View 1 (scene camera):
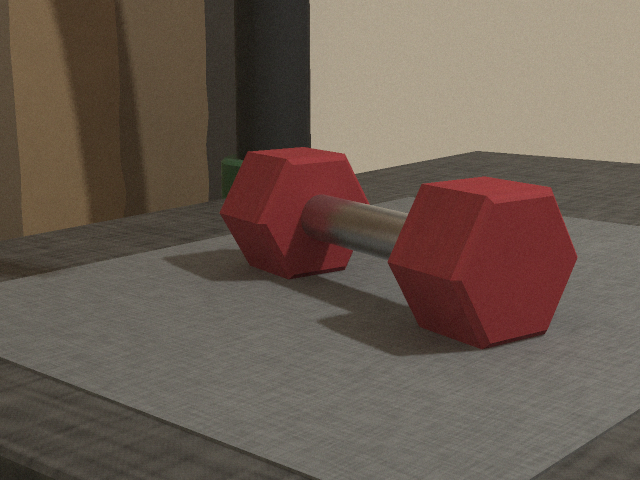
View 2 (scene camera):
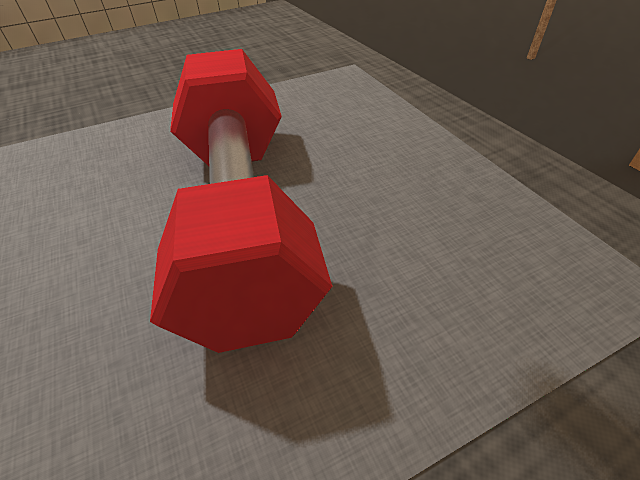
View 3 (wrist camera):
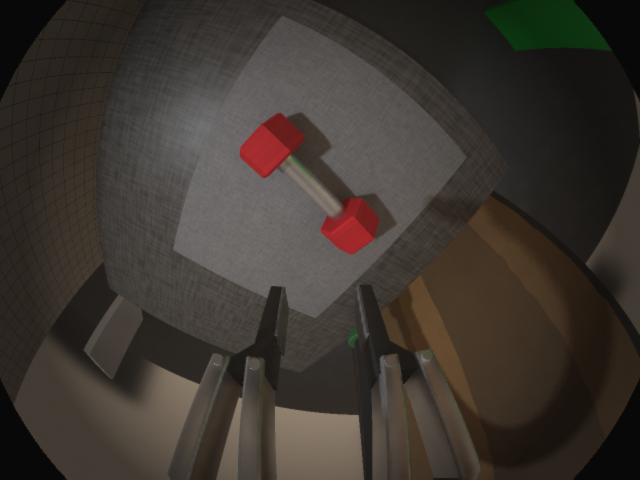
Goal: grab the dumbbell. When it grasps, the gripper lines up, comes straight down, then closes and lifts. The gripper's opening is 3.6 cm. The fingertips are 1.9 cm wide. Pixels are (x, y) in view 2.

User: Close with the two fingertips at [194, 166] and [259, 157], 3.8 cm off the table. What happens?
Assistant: It slips out of the fingers as they lift.
